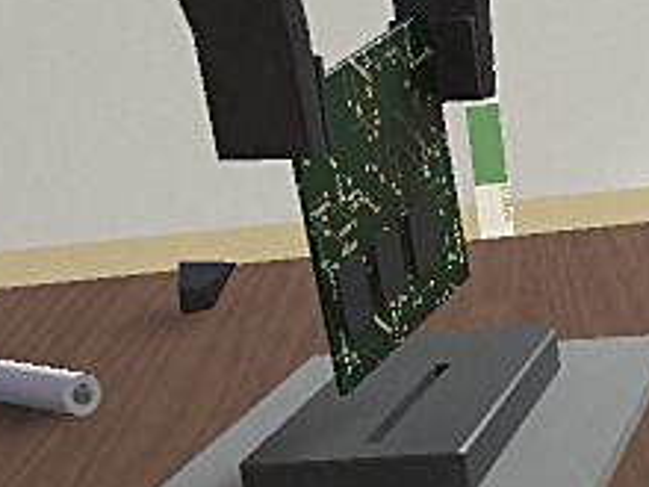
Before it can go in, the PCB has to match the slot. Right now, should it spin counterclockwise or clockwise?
counterclockwise

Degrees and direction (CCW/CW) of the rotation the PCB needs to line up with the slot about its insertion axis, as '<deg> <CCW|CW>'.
13.4 CCW

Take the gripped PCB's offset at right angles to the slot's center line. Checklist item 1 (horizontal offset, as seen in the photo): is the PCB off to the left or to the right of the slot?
Right

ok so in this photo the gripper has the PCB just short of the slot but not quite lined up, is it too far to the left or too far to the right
too far to the right

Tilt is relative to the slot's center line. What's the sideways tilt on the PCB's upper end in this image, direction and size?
Left, 2.7°

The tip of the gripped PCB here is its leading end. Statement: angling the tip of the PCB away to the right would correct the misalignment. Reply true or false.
false

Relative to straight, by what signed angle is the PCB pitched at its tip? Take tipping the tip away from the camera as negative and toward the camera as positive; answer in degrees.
-10.8°
